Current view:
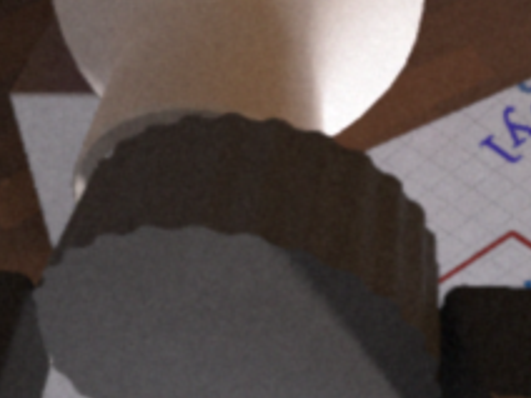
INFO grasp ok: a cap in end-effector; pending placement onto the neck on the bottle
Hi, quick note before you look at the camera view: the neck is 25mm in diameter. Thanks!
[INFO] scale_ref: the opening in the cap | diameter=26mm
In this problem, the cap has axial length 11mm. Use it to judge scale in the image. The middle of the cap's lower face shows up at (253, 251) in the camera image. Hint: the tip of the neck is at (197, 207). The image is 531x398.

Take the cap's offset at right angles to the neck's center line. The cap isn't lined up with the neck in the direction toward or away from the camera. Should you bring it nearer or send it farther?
Farther

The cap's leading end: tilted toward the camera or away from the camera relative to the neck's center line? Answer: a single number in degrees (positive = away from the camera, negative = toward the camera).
-3

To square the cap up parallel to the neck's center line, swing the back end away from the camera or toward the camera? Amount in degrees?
Toward, 3°

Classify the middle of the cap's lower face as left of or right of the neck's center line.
Right

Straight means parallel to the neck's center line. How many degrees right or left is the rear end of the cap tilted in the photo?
6° left.

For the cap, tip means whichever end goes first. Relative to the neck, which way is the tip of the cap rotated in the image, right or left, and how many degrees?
Right, 6 degrees
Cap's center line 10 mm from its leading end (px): (229, 354)
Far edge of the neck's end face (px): (189, 287)
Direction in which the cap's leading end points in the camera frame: [0.20, -0.62, 0.76]
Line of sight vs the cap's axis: 51°
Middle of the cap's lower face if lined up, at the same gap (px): (186, 269)
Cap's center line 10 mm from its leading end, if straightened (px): (244, 352)
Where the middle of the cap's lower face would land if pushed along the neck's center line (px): (258, 189)
